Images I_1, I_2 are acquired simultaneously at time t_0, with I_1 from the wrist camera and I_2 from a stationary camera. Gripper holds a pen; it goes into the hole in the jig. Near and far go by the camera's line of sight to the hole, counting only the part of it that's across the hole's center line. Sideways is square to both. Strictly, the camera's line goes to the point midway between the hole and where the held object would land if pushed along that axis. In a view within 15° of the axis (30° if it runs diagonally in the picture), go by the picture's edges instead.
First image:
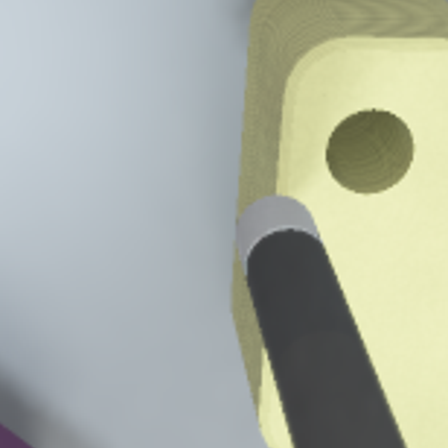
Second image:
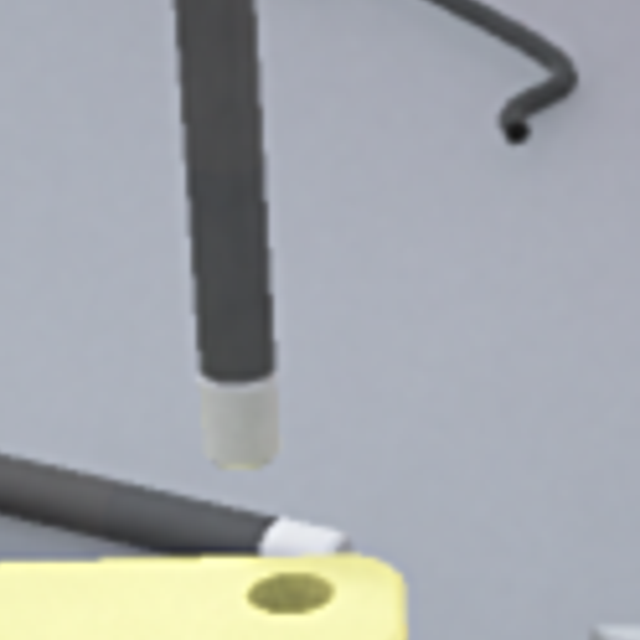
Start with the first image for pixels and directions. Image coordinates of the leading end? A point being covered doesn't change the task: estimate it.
[274, 230]

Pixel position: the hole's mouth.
[370, 152]

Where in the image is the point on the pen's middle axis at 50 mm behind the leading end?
[339, 422]

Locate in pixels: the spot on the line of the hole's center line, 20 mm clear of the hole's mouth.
[400, 206]

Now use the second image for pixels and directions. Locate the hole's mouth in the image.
[290, 593]

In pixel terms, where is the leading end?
[242, 457]

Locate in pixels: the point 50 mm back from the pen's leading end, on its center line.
[219, 80]

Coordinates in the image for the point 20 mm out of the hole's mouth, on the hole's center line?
[283, 449]

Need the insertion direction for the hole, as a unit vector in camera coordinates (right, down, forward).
[0.00, 0.88, 0.48]

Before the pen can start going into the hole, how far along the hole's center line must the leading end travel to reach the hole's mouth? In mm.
12.8 mm

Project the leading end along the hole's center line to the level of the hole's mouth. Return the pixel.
[248, 545]

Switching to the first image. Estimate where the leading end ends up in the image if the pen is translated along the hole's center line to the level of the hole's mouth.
[262, 194]

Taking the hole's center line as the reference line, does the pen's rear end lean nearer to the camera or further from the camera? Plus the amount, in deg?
0°

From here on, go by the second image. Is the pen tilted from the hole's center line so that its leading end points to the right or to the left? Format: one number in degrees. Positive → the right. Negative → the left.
0
